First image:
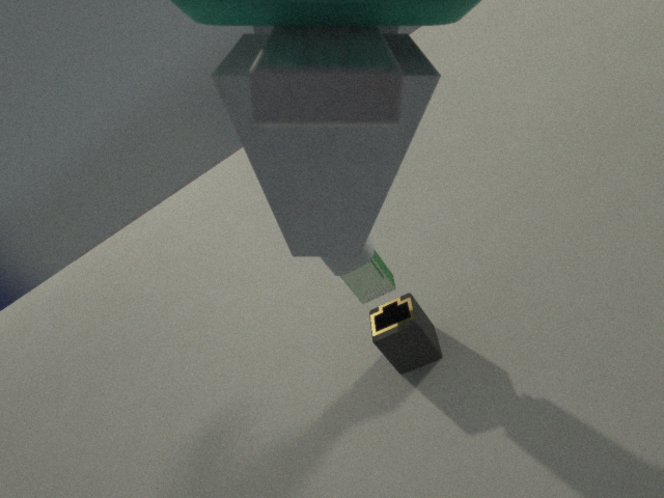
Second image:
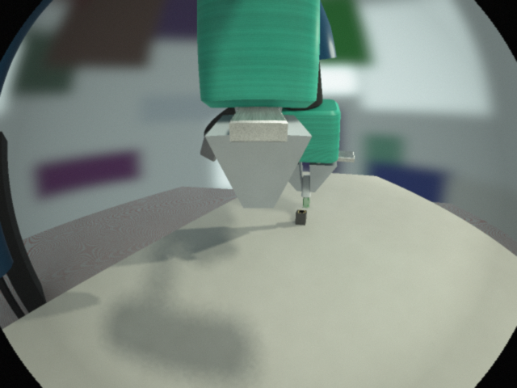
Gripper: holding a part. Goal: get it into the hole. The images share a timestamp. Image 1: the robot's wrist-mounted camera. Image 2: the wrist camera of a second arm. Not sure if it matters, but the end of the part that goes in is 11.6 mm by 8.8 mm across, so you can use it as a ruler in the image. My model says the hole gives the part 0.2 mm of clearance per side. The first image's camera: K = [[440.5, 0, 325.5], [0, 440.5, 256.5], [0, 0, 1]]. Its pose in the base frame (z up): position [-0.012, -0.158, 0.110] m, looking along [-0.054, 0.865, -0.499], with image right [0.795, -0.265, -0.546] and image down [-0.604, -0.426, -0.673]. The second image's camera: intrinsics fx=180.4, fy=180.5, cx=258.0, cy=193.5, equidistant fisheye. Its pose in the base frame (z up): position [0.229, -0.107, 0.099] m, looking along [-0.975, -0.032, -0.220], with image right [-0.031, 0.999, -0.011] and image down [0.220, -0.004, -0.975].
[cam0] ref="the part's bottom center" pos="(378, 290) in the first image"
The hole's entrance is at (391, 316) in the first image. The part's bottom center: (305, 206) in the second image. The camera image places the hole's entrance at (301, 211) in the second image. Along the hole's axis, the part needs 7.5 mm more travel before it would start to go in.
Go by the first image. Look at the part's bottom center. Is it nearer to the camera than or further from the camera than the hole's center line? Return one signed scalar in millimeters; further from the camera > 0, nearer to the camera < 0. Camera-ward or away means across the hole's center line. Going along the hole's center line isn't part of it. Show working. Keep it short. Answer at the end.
The first image: bottom at (378, 290), hole at (391, 316)
The second image: bottom at (305, 206), hole at (301, 211)
Let g be the gap along the axis, d the offset away from the first image's camera, and s the offset to the right in the first image
s ≈ 1.7 mm
In the first image it looks 8.9 mm out along the axis: 0.75 g + 0.66 d - 0.01 s = 8.9
In the second image it looks 5.2 mm across the axis (right is positive): 0.97 d + 0.23 s = 5.2
Solving: g = 7.5 mm, d = 5.0 mm
=> 5.0
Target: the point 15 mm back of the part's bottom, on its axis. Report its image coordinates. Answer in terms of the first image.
(353, 258)
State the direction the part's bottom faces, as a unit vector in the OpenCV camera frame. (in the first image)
[0.55, 0.67, 0.50]
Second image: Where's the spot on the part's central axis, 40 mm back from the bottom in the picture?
(306, 178)
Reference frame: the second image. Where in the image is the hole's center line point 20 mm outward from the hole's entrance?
(302, 197)
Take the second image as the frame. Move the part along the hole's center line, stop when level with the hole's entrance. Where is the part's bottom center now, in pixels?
(305, 211)
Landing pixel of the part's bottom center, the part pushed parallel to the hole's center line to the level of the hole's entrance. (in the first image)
(389, 305)
